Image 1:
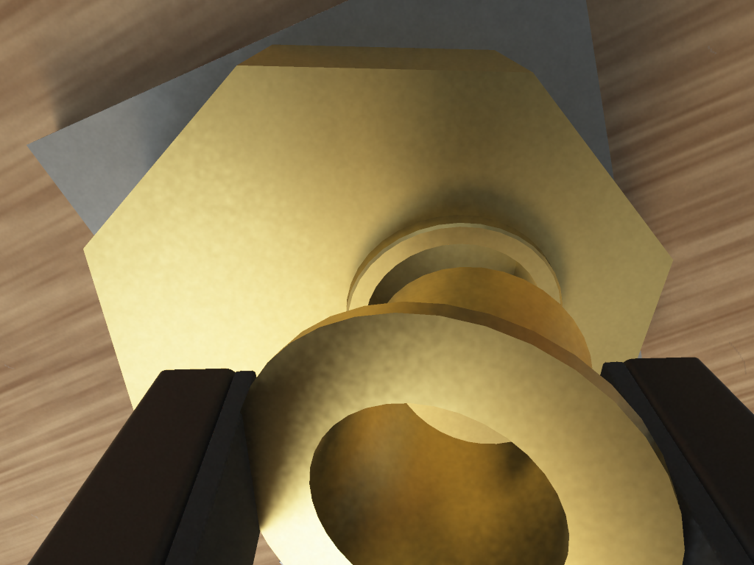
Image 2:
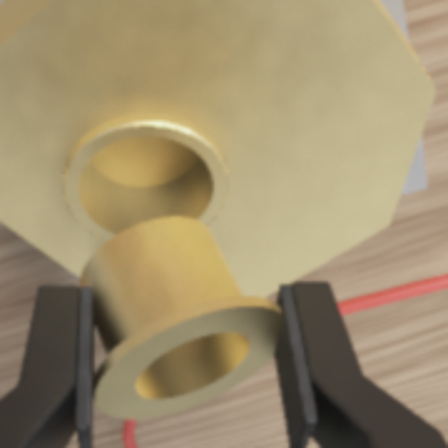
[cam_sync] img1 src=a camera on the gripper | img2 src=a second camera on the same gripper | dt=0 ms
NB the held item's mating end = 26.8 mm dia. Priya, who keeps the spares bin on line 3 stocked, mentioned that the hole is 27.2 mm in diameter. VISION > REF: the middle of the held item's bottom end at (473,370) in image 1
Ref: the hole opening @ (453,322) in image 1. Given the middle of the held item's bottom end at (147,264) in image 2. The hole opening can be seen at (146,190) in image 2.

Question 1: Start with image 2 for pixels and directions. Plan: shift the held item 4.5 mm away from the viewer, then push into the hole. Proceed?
No. That move goes the wrong way. Swing the held item's tail end 18° to the left and 10° toward the viewer, pivoting on its leading end. Shift the held item 4.5 mm toward the viewer. Then guide it straight in.
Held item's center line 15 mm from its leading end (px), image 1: (448,450)
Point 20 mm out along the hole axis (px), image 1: (475,420)
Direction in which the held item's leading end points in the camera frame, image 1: [0.32, -0.35, 0.88]
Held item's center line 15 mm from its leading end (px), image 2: (176,329)
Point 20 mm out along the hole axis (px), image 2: (149,262)
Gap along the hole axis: 16.2 mm
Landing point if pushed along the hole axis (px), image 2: (145,207)
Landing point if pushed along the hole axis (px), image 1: (456,298)
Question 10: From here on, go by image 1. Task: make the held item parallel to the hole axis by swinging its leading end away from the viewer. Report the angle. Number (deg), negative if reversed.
-14
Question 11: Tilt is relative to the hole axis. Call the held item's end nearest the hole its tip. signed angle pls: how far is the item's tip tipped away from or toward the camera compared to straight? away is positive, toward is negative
+14°
